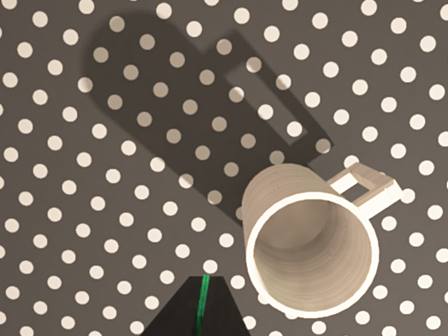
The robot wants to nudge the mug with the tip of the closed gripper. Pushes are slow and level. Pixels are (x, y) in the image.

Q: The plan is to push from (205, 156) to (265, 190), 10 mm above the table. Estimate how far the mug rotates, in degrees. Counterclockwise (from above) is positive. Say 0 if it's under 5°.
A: 0
